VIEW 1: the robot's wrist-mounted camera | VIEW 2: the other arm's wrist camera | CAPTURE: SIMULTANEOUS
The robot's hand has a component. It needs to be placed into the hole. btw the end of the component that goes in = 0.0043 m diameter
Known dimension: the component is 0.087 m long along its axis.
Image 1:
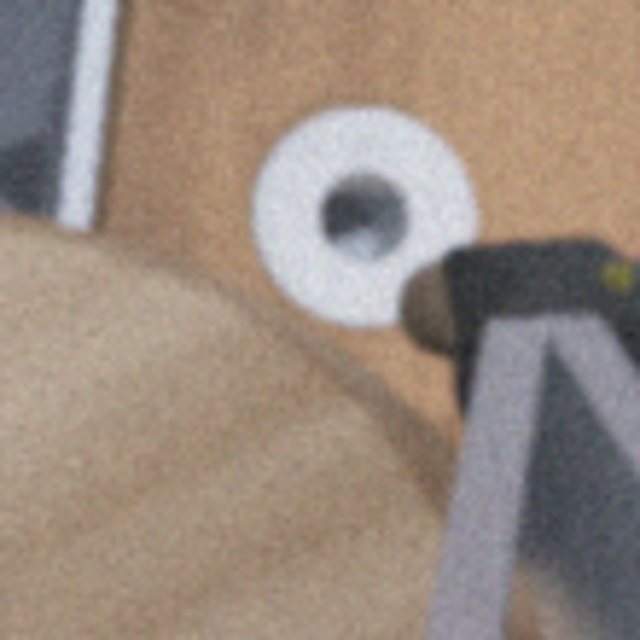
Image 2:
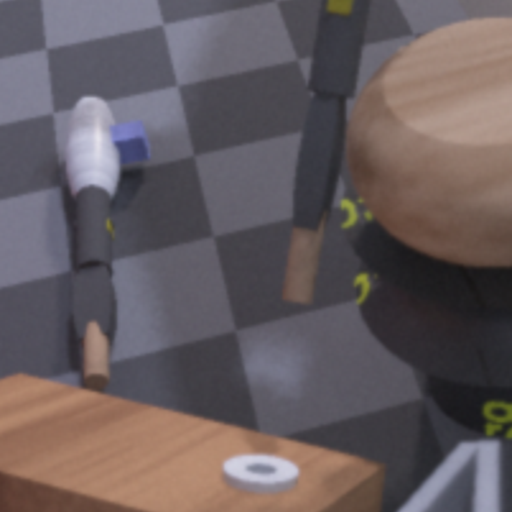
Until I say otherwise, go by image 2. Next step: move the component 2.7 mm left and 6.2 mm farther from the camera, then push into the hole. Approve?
Not yet. That move goes the wrong way. Tilt the component's back end 4 degrees left and 8 degrees closer to the camera, pivoting on its tip. Shift the component 2.7 mm left and 6.2 mm closer to the camera. Then guide it straight in.
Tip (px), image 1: x=445, y=307
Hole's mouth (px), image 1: x=365, y=216
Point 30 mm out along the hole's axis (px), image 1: x=482, y=128
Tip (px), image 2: x=296, y=300
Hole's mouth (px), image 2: x=261, y=468
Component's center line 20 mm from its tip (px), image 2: x=319, y=162
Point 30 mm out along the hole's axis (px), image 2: x=280, y=264
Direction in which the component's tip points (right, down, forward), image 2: [-0.18, 0.98, 0.10]
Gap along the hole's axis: 23.7 mm
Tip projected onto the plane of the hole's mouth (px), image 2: x=281, y=455
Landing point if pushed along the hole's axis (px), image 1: x=356, y=353
